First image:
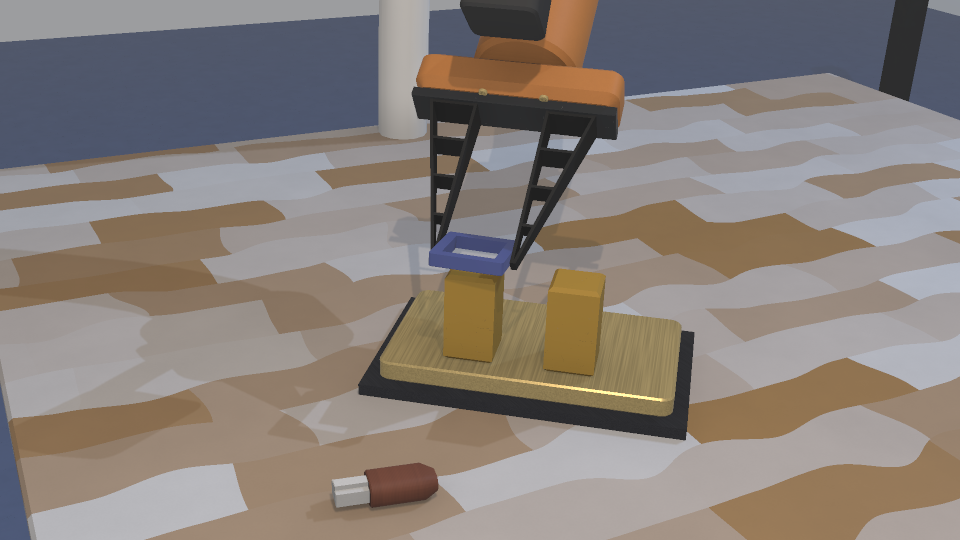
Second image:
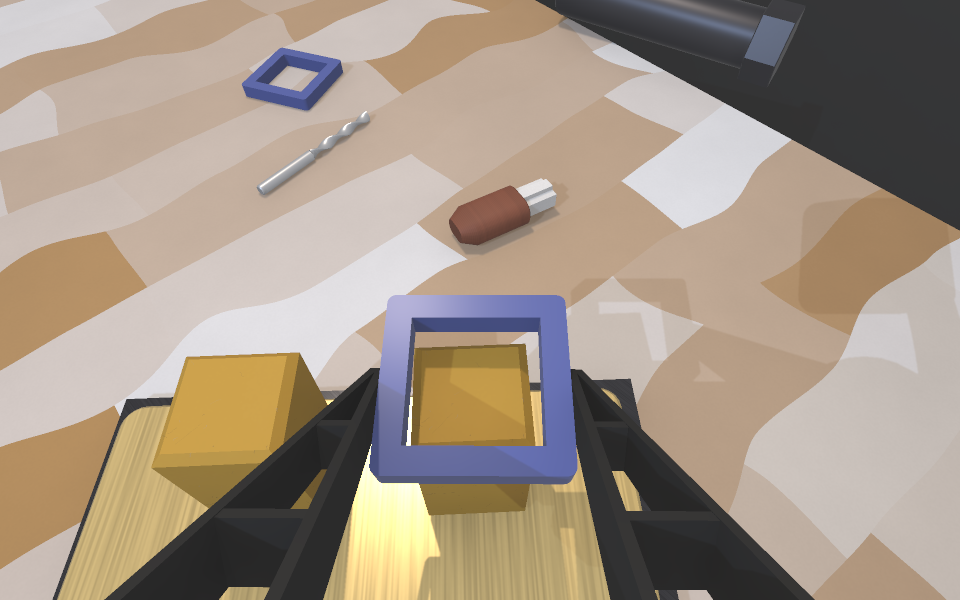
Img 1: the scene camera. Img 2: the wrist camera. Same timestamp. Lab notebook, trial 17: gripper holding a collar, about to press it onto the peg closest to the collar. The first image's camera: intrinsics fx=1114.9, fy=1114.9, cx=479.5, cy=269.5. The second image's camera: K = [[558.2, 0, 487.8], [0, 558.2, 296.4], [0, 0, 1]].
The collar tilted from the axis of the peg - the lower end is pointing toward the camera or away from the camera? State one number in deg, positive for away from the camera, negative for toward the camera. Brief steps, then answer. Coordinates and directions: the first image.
Lower end at (474, 259)
10 mm back along its center line: (475, 240)
If it were straight, that would be at (474, 241)
The difference has a component of 0.7 px away from the camera
At about 0.79 px/mm, that's 0.7 / 0.79 = 0.9 mm
Its tail end leans asin(0.9 / 10) = 5° that way, so its lower end points toward the camera
Answer: -5
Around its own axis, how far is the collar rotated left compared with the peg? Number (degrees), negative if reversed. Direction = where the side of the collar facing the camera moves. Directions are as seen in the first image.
3
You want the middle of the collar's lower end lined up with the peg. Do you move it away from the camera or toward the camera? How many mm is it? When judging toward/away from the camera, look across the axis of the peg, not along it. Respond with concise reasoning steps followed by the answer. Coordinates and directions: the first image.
The first image: lower end at (474, 259), peg at (475, 267)
The second image: lower end at (475, 390), peg at (471, 392)
Let g be the gap along the axis, d the offset away from the first image's camera, and s the offset to the right in the first image
s ≈ -0.6 mm
In the first image it looks 4.2 mm out along the axis: 0.91 g + 0.42 d = 4.2
In the second image it looks 0.4 mm out along the axis: 0.45 g - 0.88 d - 0.16 s = 0.4
Solving: g = 3.9 mm, d = 1.6 mm
Answer: Toward, 1.6 mm
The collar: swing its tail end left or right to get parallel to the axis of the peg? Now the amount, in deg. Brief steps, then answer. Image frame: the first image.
Lower end at (474, 259)
10 mm back along its center line: (475, 240)
If it were straight, that would be at (474, 241)
The difference has a component of 0.6 px right
At about 1.97 px/mm, that's 0.6 / 1.97 = 0.3 mm
Its tail end leans asin(0.3 / 10) = 2° that way, so its lower end points left
Answer: Left, 2°
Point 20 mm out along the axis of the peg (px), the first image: (476, 231)
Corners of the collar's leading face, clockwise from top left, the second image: (392, 310), (561, 310), (573, 484), (374, 483)
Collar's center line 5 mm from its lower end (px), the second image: (475, 381)
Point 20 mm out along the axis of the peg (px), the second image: (468, 344)
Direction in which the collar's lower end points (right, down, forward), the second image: [0.01, 0.51, 0.86]
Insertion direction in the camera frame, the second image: [0.00, 0.59, 0.81]
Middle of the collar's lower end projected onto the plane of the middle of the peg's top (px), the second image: (476, 398)
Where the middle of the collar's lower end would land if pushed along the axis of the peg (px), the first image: (474, 266)
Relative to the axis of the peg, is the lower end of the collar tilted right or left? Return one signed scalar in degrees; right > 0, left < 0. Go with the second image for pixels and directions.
1
